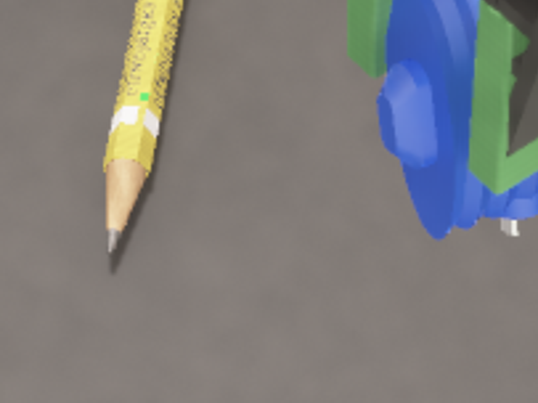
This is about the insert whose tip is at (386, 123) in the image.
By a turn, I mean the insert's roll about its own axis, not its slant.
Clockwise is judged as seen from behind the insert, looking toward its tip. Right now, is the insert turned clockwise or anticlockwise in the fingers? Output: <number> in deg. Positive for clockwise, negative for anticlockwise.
+26

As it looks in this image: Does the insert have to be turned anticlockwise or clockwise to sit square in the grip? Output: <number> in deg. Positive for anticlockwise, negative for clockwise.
-26

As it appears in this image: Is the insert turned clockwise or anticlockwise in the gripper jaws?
anticlockwise
